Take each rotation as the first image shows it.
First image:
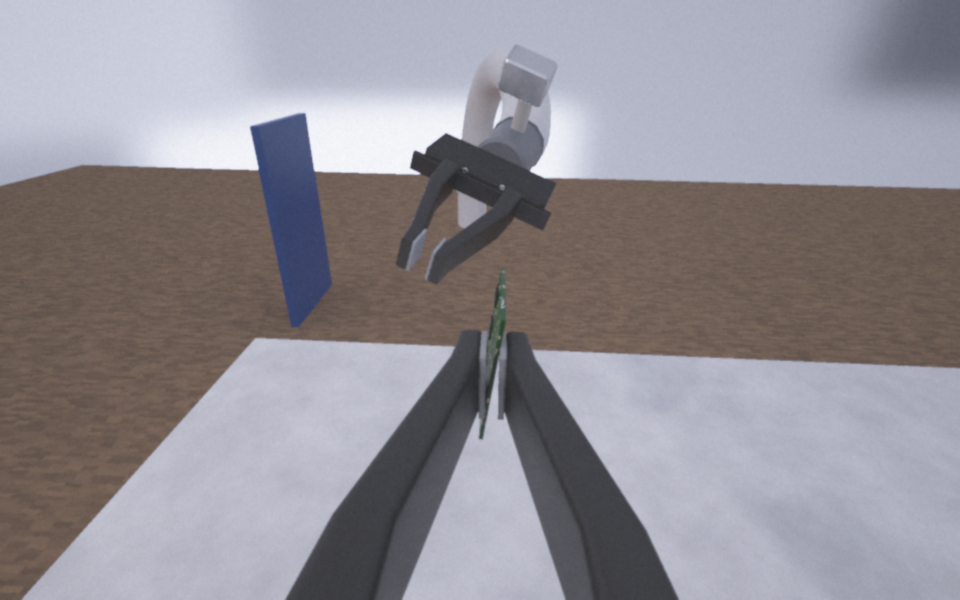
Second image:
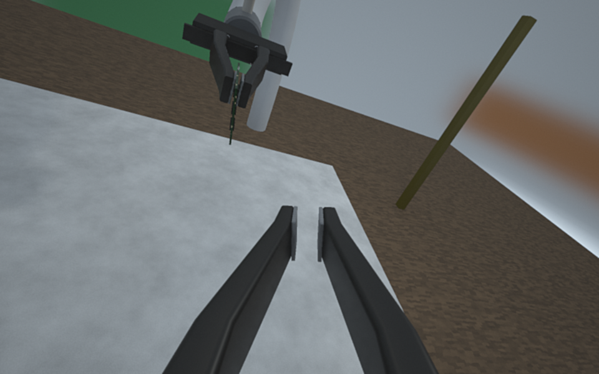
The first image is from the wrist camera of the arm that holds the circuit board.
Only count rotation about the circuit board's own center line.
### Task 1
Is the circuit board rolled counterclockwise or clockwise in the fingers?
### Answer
Clockwise
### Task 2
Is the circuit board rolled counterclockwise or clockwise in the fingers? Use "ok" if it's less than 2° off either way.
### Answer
Clockwise
